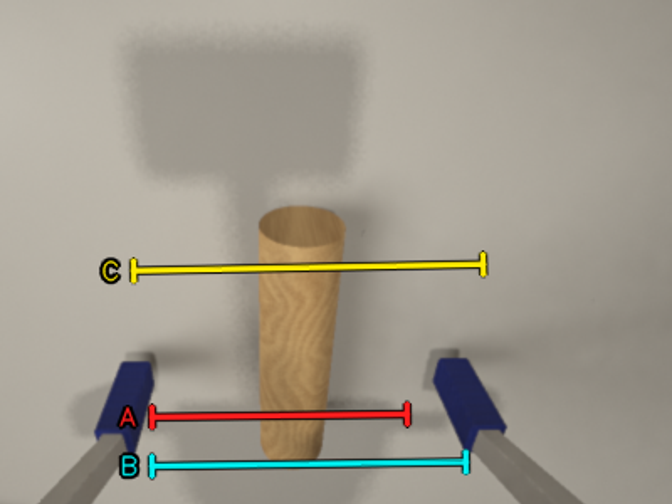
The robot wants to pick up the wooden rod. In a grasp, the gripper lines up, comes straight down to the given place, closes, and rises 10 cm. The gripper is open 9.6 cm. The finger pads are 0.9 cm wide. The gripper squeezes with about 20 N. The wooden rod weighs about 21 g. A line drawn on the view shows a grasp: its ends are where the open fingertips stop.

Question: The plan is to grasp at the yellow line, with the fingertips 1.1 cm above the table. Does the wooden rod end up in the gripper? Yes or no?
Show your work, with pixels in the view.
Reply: Open fingertips: [133, 270] and [483, 264]
Way in: clear.
The fingers overlap it by 1.1 cm from their tips.
Width at the pads: 2.2 cm
Once gripped, the pads press on it about 5° from head-on.
Weight: about 21 g
Center of mass: [295, 349], 3.1 cm horizontally from the middle of where it's gripped
The pads can hold that.
Answer: Yes
